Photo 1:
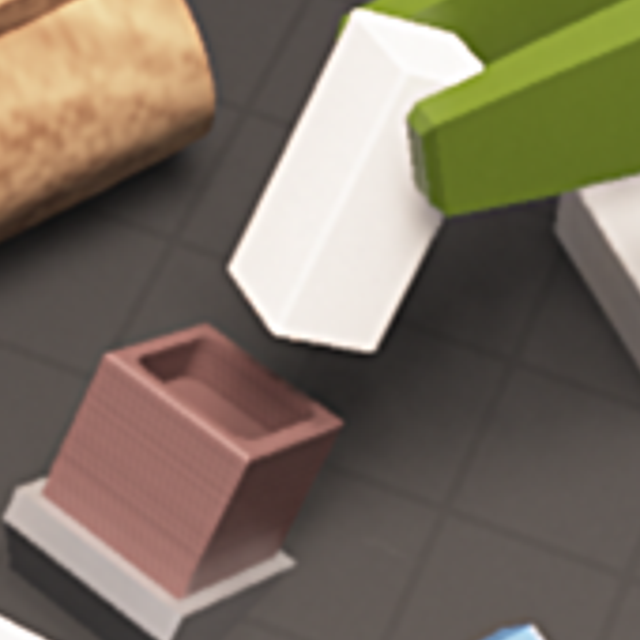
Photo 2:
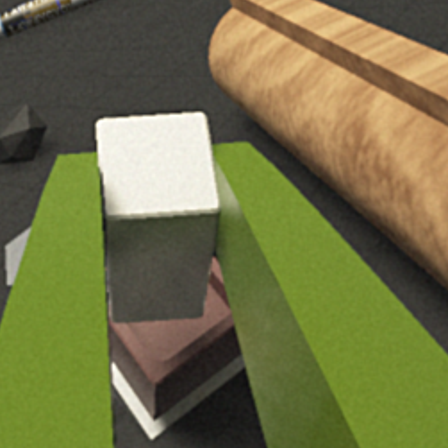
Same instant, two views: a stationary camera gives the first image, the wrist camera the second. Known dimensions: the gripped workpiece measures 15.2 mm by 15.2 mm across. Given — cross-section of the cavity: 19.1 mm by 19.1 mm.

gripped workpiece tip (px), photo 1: (300, 311)
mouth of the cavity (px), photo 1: (227, 387)
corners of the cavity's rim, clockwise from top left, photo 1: (129, 359), (210, 334), (322, 415), (245, 444)
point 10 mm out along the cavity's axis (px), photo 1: (258, 322)
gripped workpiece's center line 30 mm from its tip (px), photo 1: (403, 105)
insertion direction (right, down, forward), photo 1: [-0.40, 0.83, 0.38]
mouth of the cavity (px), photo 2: (167, 293)
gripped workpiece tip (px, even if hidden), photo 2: (152, 277)
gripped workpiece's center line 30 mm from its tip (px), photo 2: (155, 190)
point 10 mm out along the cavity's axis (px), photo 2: (168, 270)
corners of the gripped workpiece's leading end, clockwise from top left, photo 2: (107, 240), (189, 234), (201, 316), (113, 322)
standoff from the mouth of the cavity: 14.1 mm
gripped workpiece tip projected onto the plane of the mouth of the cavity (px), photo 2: (152, 309)
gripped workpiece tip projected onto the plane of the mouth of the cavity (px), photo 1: (254, 404)
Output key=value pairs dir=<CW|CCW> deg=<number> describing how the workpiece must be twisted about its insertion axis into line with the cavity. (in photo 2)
dir=CCW deg=31
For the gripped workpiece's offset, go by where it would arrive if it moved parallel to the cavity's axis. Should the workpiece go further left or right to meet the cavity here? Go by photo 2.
right
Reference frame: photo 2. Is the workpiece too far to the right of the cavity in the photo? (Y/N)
N
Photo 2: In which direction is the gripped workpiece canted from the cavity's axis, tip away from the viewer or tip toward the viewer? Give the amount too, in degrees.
away, 1 degree
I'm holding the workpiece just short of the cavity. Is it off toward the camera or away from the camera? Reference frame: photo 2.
It's off toward the camera.
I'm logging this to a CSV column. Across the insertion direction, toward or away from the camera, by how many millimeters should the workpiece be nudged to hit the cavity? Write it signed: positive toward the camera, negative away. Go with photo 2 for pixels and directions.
-3.2
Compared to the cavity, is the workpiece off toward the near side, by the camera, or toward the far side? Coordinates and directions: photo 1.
Toward the near side, 0.9 mm.
